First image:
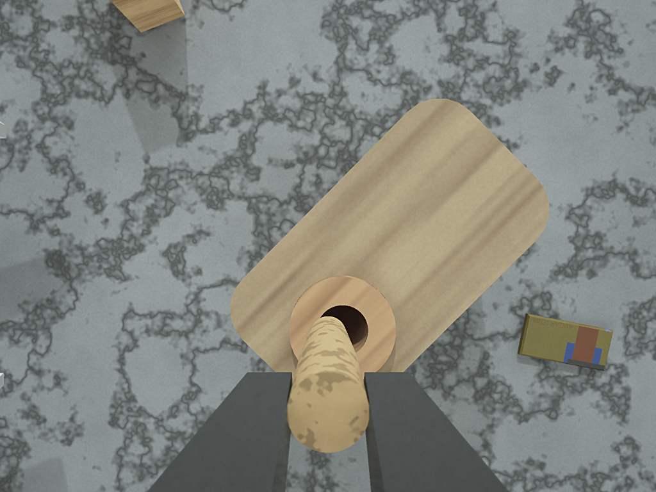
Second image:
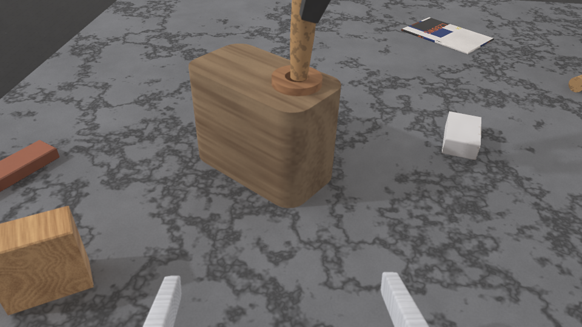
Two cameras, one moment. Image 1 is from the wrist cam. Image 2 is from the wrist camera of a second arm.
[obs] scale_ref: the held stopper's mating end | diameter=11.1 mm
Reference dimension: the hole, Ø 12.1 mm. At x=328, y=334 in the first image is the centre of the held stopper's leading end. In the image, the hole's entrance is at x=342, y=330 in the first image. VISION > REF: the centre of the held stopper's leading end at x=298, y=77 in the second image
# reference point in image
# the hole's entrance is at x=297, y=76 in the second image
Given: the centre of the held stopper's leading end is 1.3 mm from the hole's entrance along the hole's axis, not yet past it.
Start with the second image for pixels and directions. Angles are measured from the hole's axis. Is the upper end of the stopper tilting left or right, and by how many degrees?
Right, 2 degrees

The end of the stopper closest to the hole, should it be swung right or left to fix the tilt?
It should be swung right.

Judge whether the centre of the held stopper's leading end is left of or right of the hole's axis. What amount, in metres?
0.0009 m right

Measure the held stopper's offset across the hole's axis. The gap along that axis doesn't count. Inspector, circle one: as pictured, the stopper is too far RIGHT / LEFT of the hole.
Right
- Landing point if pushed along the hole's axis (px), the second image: x=298, y=79
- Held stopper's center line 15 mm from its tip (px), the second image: x=301, y=47

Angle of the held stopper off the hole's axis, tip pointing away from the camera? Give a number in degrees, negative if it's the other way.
0
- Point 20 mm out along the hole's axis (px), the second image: x=298, y=37

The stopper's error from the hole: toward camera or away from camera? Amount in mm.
Toward camera, 3.3 mm.
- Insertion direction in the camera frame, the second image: [-0.03, 0.79, 0.62]
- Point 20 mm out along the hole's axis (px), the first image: x=345, y=354
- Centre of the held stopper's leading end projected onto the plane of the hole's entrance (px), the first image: x=328, y=332
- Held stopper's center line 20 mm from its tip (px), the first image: x=328, y=362

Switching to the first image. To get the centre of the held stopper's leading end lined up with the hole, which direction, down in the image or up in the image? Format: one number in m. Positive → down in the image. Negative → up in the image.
-0.0005
